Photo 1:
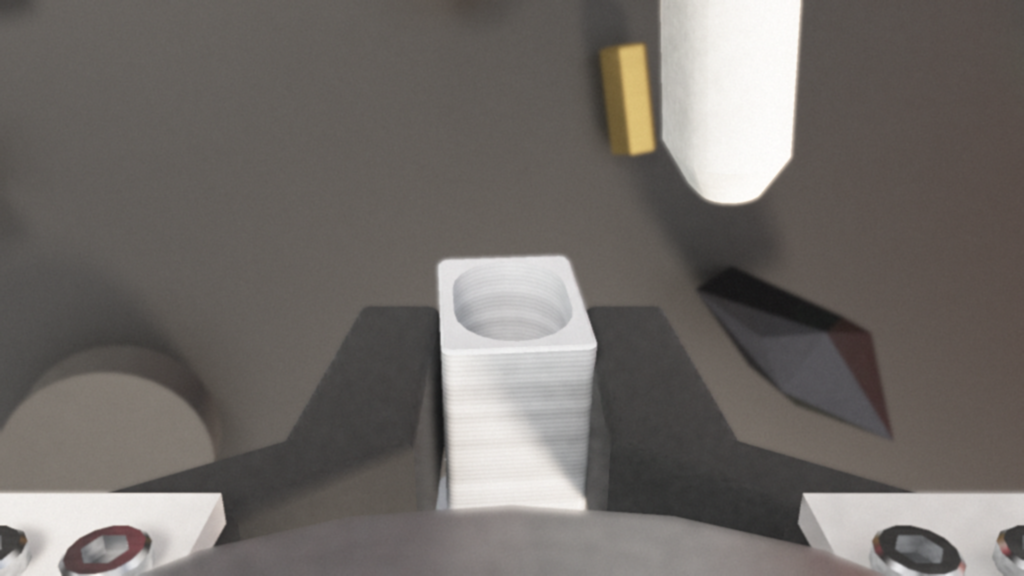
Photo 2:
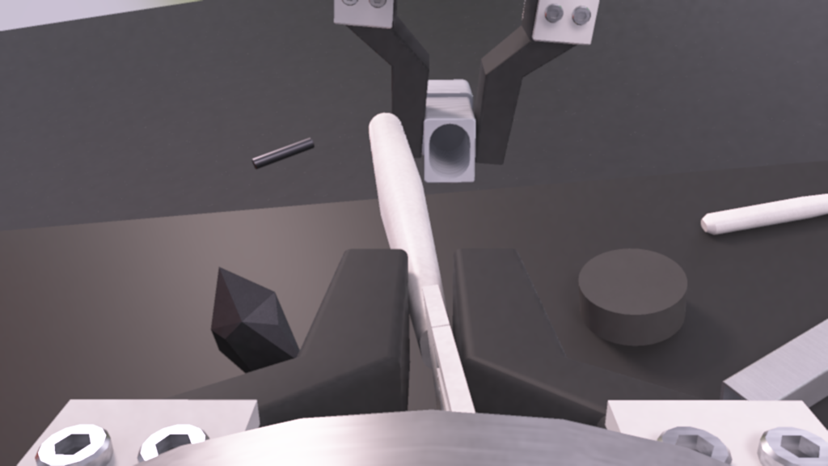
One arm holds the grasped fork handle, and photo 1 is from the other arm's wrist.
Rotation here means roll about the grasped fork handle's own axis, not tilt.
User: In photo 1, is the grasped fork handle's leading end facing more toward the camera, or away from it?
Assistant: Away

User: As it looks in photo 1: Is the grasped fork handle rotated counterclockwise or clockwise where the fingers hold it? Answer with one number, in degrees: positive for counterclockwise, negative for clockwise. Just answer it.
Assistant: 6
